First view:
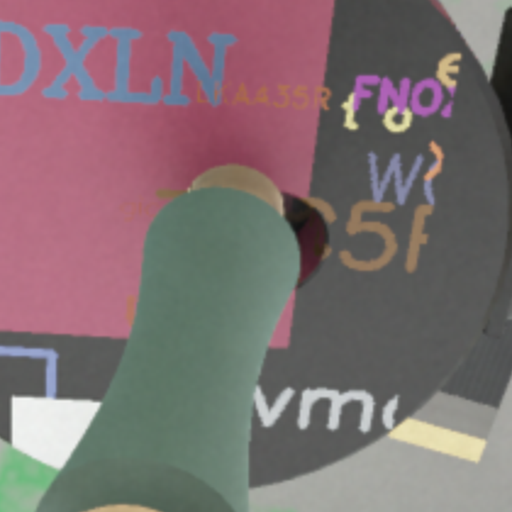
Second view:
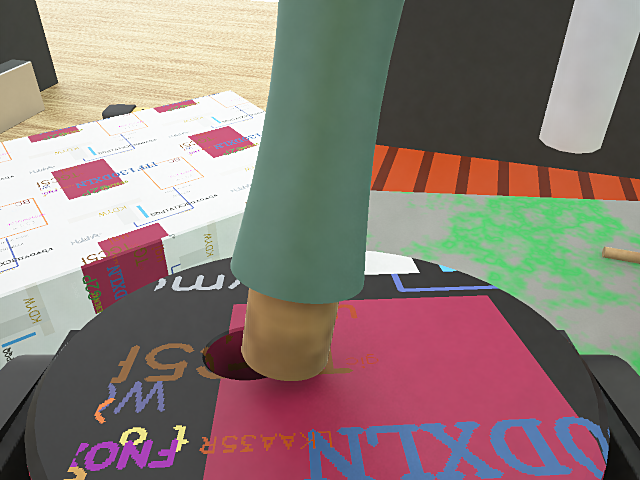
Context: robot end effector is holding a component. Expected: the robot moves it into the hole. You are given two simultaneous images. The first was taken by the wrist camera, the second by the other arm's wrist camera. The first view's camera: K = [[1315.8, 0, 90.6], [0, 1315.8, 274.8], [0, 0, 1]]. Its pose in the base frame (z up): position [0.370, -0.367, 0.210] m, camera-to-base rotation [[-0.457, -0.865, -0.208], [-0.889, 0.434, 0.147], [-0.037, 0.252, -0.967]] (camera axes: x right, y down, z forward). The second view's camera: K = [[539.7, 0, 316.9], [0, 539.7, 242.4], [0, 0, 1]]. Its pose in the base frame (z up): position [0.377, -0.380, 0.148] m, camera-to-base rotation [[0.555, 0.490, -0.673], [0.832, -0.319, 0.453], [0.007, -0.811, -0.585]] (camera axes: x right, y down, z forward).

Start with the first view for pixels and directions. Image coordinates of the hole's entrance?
[269, 244]

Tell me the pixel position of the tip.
[234, 209]

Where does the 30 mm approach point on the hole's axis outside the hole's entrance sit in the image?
[307, 478]

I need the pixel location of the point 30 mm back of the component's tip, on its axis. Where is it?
[171, 437]

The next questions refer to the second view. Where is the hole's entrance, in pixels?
[251, 350]

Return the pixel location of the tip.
[284, 356]

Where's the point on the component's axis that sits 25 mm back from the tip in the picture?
[331, 58]

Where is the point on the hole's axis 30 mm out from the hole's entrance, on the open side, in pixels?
[229, 4]

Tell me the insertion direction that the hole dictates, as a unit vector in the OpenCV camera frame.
[0.01, 0.93, 0.38]

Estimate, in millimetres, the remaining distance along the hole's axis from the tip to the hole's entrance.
1.7 mm

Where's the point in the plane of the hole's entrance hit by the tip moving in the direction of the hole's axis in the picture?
[285, 372]

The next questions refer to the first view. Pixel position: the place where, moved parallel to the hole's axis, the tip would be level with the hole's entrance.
[233, 199]

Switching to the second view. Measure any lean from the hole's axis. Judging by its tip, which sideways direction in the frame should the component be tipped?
Right

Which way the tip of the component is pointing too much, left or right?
It points too much to the left.

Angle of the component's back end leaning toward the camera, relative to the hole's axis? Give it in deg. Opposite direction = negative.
0

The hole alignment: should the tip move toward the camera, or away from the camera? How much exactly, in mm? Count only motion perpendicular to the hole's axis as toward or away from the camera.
away, 3.8 mm

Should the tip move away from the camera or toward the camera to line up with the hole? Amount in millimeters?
away, 3.8 mm

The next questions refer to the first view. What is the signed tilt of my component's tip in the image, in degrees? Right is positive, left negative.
9°

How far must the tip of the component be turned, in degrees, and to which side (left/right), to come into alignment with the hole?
9 degrees, left
